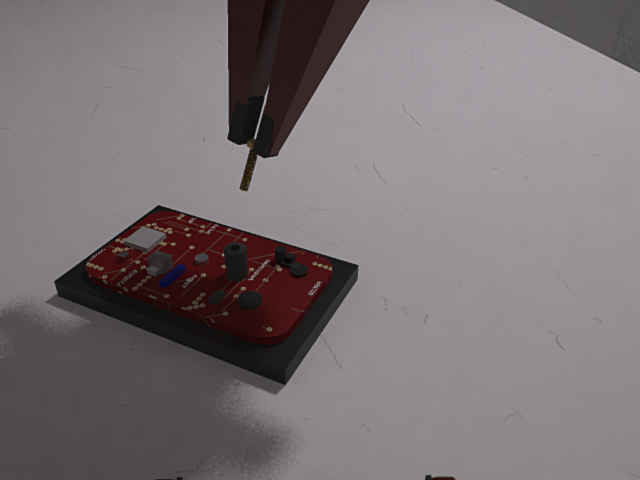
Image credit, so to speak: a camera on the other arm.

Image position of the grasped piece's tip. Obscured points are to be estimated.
[243, 189]
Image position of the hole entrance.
[235, 247]
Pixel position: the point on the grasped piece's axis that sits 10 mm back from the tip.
[251, 160]
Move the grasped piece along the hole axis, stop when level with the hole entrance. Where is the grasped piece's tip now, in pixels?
[246, 230]
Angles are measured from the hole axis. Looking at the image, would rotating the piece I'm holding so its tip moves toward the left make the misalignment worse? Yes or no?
Yes
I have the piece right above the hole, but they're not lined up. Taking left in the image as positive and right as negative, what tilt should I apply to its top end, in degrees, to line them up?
17°
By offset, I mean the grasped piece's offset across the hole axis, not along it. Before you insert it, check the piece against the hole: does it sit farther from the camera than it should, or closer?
Farther
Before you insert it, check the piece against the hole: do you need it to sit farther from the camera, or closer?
Closer
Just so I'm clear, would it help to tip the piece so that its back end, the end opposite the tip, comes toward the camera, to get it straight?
Yes
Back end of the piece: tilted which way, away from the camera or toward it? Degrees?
Away from the camera, 8°
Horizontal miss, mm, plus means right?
4.0 mm
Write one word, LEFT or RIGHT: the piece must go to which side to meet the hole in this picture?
LEFT
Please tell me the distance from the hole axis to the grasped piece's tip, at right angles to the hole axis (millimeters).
10.1 mm
